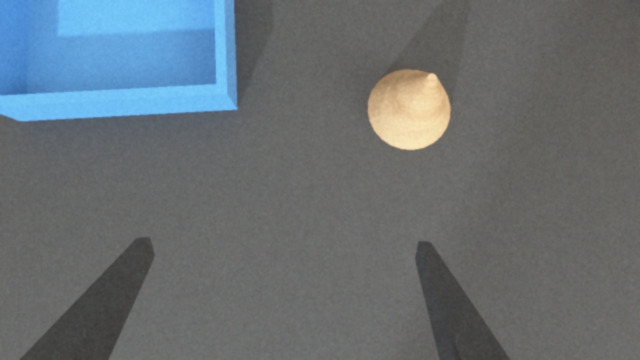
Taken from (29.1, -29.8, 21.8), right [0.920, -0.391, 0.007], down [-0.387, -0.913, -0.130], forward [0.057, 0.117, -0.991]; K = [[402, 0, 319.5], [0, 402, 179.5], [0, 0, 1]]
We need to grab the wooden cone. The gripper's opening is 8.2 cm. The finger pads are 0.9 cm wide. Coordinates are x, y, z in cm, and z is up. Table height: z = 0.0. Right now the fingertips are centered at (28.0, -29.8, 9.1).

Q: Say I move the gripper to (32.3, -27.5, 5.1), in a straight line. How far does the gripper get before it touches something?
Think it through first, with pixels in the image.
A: Path of the gripper's tip: (284, 247) to (365, 153)
Height above the table: 9.1 cm to 5.1 cm
Nothing is in the way.
Answer: All the way

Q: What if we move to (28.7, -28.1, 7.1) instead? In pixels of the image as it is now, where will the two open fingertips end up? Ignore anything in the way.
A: (176, 194) and (400, 197)

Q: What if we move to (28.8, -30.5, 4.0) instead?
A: (222, 250) and (410, 253)

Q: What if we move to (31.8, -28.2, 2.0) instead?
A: (271, 179) and (436, 182)
